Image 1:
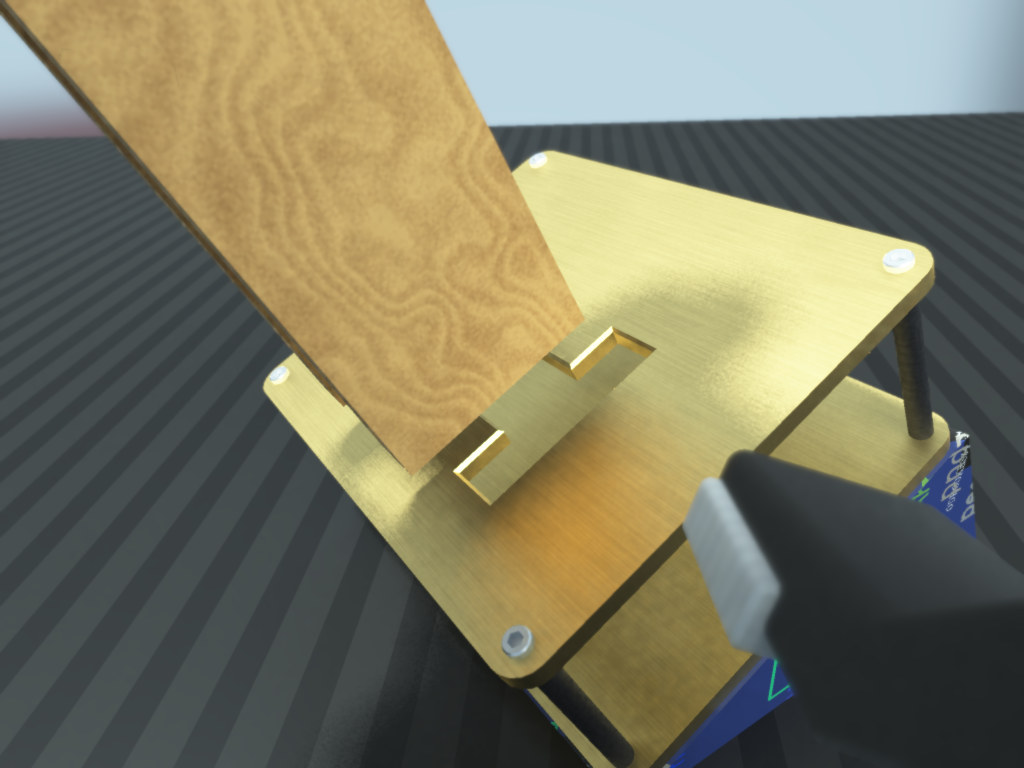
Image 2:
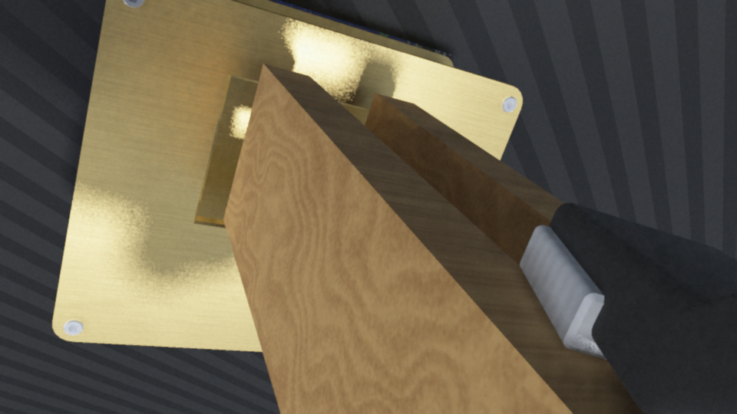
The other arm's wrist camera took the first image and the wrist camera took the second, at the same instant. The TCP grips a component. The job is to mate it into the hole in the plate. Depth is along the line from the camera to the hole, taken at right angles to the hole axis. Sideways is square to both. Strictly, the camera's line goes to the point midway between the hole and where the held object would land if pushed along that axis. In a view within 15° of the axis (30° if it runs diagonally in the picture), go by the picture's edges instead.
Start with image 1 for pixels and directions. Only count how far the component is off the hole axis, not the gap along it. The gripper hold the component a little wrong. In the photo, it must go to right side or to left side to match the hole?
Right side
